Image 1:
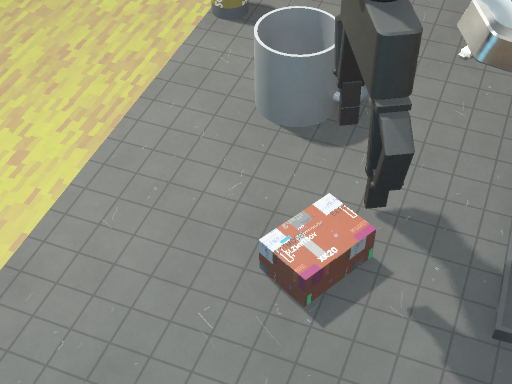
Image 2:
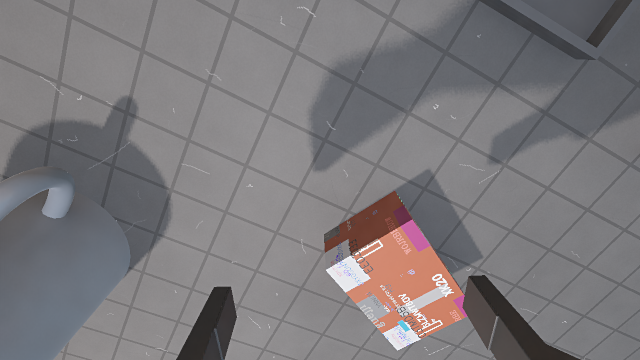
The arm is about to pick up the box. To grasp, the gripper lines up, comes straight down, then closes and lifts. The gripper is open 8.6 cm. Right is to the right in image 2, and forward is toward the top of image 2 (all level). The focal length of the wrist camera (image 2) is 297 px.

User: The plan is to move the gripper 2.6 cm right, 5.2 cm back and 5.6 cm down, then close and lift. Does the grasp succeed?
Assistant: No.

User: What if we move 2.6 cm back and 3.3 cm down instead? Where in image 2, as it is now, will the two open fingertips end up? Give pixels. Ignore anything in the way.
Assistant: (256, 291) and (424, 283)

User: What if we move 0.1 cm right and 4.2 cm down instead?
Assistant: (257, 237) and (427, 230)
